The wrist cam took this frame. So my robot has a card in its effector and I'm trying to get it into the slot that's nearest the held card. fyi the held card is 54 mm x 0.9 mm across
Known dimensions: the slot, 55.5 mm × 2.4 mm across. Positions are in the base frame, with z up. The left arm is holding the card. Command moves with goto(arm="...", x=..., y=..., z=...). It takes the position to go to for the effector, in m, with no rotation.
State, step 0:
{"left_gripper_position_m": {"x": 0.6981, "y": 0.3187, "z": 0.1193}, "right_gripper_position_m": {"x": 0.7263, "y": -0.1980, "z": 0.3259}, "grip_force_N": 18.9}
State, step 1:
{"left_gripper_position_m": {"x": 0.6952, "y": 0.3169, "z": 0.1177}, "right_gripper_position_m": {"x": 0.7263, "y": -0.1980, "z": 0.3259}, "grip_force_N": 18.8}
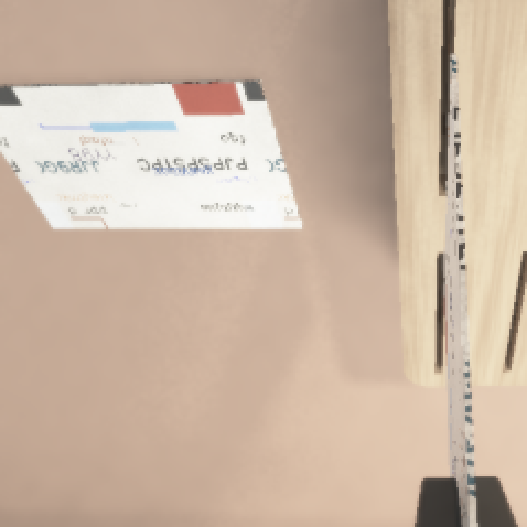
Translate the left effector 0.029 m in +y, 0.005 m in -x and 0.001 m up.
goto(arm="left", x=0.6902, y=0.3459, z=0.1187)
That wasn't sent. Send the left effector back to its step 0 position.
goto(arm="left", x=0.6981, y=0.3187, z=0.1193)
